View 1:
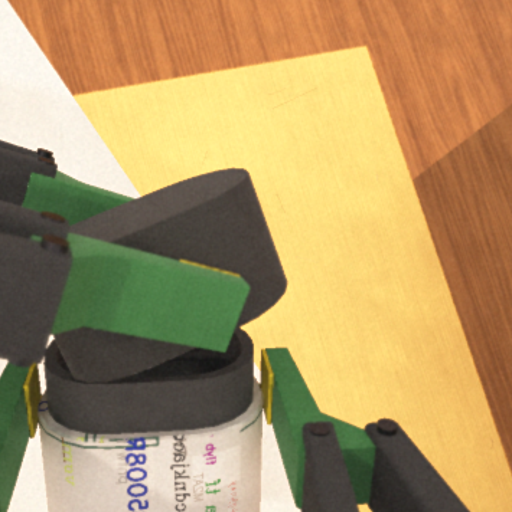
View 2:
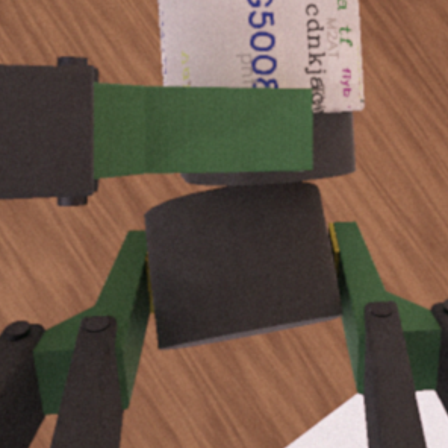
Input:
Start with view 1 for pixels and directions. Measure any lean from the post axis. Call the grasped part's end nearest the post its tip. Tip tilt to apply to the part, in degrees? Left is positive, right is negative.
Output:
+20°

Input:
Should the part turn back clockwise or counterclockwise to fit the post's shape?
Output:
clockwise

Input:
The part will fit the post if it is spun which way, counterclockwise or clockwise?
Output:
clockwise

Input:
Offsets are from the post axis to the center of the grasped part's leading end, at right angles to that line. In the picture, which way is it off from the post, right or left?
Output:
right

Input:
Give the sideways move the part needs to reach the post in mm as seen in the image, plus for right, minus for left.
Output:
-7 mm

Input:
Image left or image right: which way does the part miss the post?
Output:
Image right

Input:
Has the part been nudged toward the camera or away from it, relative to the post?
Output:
Toward it

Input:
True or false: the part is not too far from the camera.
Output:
True

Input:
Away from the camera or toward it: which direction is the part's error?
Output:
Toward the camera.

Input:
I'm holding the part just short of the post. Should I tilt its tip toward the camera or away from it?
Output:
Away from the camera.
